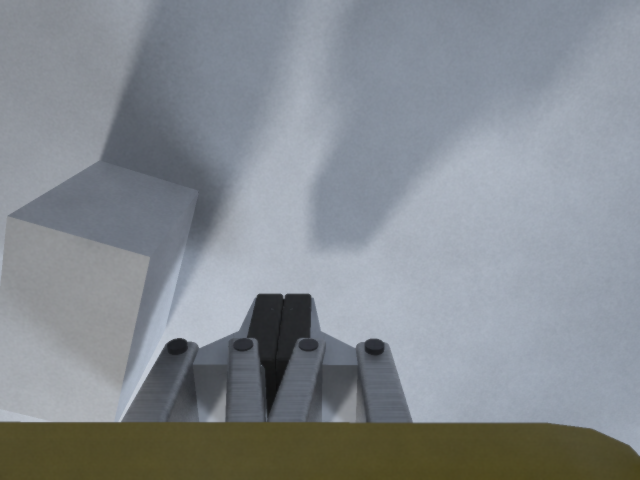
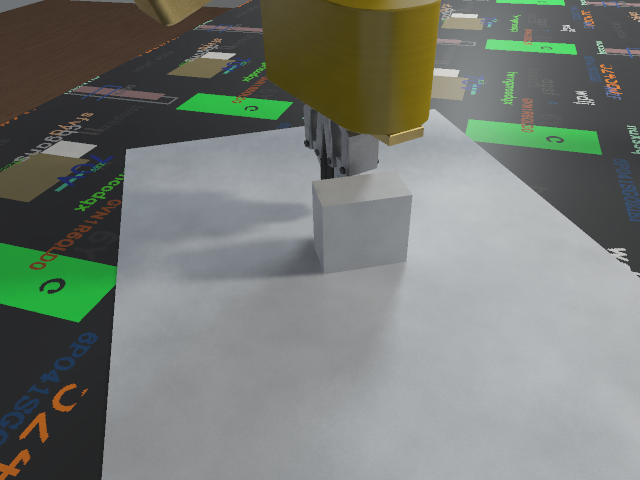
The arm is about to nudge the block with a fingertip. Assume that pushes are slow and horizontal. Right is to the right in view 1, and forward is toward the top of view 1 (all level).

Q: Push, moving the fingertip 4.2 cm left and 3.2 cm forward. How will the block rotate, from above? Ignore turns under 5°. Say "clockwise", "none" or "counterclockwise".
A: counterclockwise
